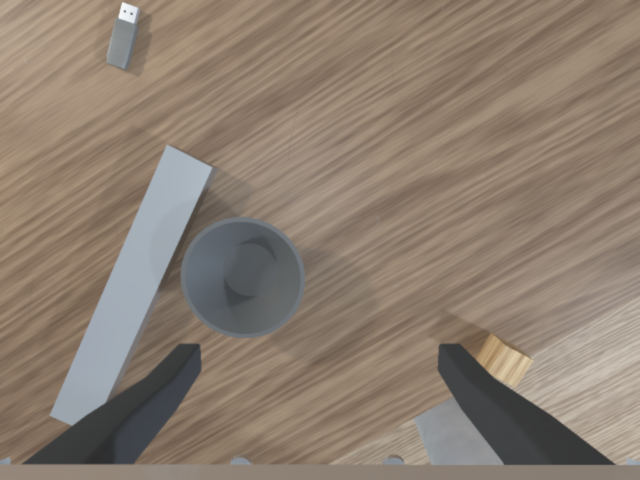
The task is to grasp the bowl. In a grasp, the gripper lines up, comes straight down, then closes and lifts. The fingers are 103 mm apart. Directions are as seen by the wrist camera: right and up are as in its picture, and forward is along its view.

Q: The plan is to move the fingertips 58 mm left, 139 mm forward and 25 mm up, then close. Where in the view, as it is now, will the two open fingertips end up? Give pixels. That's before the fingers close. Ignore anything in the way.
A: (181, 273) and (312, 273)

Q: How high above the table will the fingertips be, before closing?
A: 22 mm

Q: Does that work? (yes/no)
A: yes
